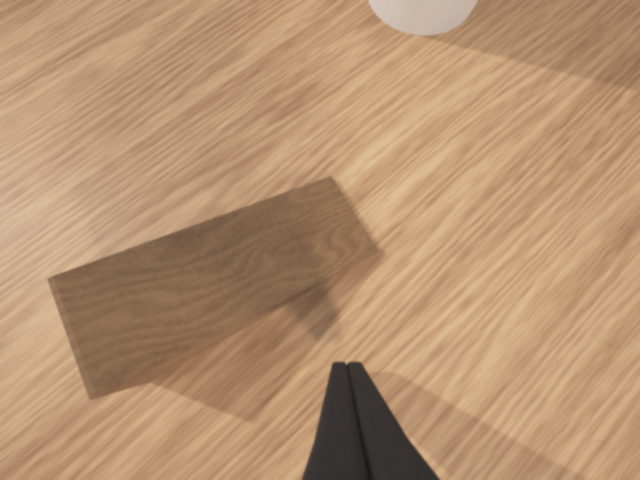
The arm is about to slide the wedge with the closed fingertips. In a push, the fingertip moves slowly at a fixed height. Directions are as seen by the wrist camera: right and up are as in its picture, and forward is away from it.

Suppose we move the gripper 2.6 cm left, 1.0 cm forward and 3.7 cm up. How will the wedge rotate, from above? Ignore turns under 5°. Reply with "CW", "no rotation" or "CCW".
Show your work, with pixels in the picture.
The push goes from [346, 370] to [279, 269].
In the picture, it goes mostly up.
The center of mass is at [206, 285].
The push's line passes right of the center of mass.
Pushing up, right of the center of mass, turns it counterclockwise.
Answer: CCW
